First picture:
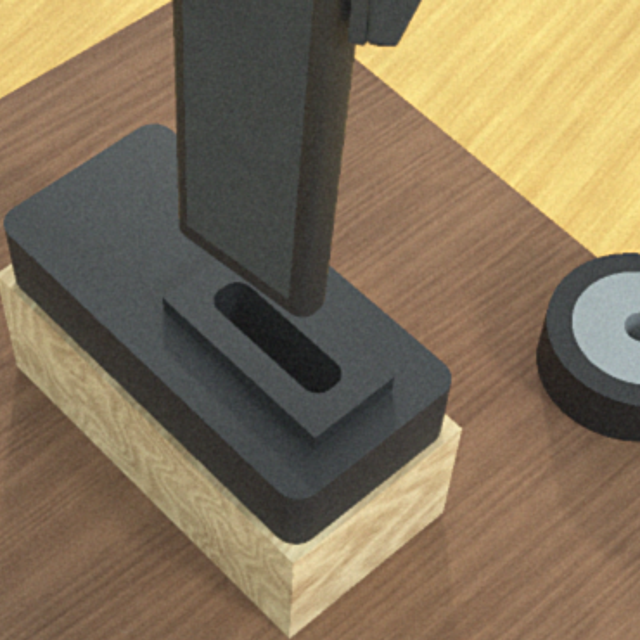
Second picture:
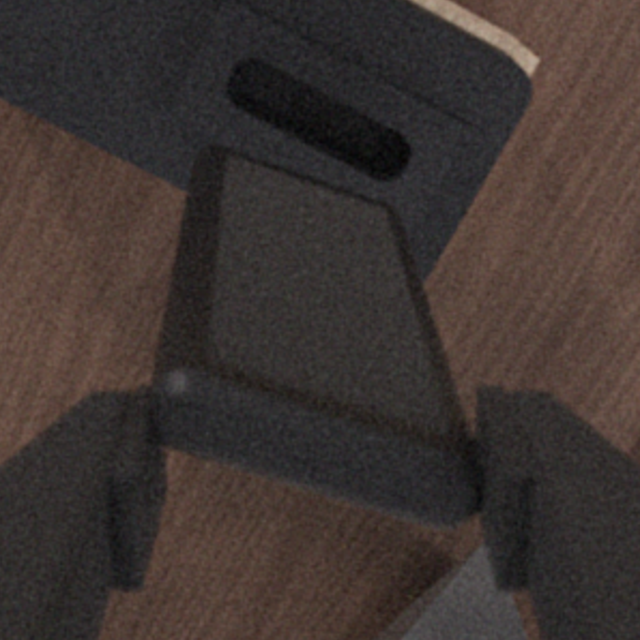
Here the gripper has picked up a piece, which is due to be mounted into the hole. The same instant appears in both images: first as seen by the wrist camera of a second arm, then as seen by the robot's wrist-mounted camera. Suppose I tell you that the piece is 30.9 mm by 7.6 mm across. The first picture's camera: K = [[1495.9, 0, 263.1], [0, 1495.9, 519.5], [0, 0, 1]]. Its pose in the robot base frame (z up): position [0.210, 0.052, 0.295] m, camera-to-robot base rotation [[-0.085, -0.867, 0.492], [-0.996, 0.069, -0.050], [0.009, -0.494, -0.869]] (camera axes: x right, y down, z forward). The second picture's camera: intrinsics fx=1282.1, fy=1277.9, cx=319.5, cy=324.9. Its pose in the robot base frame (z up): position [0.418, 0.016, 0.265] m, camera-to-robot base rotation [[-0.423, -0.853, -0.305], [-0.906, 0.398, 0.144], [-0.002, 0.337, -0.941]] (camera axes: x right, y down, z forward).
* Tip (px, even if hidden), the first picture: (250, 265)
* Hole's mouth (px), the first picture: (276, 336)
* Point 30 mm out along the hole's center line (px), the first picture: (279, 234)
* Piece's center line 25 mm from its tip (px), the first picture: (254, 174)
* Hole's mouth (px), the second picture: (319, 121)
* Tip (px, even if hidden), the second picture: (296, 197)
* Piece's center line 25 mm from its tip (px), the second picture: (301, 255)
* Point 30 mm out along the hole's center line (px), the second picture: (319, 161)
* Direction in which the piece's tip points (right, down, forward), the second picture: [-0.04, -0.38, 0.92]
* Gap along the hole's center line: 26.8 mm
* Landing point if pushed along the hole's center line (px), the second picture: (299, 156)
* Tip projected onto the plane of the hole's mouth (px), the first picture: (250, 354)
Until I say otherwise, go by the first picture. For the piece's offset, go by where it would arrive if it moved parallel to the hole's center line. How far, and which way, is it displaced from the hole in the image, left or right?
5.0 mm left
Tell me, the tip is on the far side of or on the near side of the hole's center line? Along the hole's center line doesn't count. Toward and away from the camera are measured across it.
Near side
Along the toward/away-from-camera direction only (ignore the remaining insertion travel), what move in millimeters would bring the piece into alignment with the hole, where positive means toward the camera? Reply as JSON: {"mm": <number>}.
{"mm": -4.5}
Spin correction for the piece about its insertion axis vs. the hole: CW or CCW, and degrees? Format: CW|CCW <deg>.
CW 7
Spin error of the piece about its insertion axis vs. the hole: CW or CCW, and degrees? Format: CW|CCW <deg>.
CCW 7
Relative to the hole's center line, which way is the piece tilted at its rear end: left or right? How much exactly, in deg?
Right, 1 degree
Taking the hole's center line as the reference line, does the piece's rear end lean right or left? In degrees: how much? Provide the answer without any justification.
Right, 1 degree
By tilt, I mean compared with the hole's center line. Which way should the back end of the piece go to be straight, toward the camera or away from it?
Away from the camera, by 4°.
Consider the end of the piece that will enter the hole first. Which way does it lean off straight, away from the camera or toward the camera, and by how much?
Away from the camera, 4°
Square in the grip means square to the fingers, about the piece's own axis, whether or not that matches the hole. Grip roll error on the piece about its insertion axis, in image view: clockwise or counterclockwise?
clockwise
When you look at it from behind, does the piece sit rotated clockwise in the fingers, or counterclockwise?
clockwise
